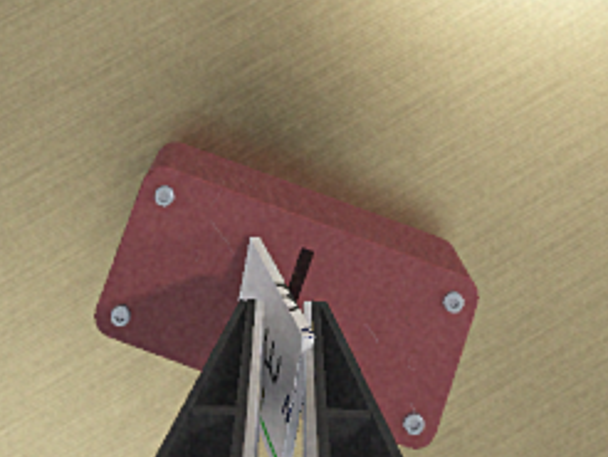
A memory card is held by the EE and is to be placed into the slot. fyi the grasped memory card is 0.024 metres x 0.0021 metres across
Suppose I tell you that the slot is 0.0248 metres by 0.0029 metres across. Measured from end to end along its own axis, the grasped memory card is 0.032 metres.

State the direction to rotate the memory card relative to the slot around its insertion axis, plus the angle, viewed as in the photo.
clockwise, 10°

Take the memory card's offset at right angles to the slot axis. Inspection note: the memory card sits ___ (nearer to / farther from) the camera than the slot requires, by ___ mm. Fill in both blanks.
Nearer to, 3.2 mm

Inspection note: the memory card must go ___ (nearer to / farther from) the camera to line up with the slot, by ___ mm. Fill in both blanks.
Farther from, 3.2 mm

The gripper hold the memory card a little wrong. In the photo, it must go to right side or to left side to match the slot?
Right side

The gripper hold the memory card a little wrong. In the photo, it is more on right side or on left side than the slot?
Left side

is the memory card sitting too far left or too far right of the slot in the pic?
too far left

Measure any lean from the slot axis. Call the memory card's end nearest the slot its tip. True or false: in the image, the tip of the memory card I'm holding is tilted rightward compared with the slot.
False

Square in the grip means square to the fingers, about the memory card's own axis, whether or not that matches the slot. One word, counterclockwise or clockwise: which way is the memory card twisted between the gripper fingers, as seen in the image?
clockwise

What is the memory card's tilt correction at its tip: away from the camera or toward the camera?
The tip needs 7° away from the camera.

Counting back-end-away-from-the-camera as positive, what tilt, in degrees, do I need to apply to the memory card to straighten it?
-7 degrees

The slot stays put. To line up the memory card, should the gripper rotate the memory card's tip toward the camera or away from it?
Rotate the tip 7° away from the camera.
